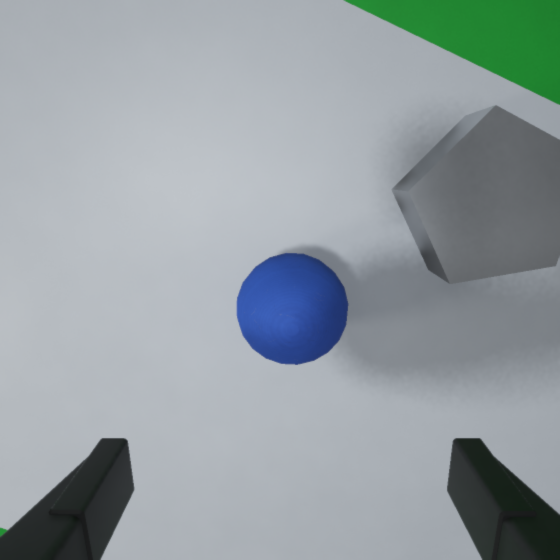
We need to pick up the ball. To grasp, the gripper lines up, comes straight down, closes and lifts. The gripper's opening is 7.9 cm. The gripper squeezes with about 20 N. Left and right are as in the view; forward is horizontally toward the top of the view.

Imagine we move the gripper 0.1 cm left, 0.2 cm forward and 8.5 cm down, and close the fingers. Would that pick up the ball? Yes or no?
Yes
